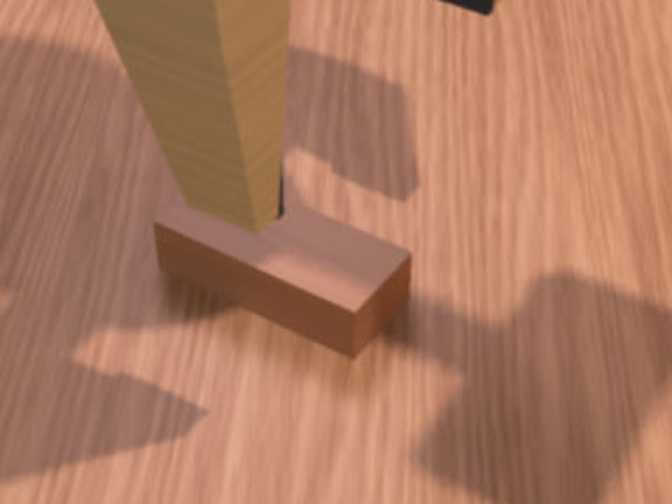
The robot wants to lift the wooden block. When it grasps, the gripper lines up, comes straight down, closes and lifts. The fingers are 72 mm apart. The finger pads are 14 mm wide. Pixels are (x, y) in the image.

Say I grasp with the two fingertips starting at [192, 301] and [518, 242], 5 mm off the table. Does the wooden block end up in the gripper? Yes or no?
Yes
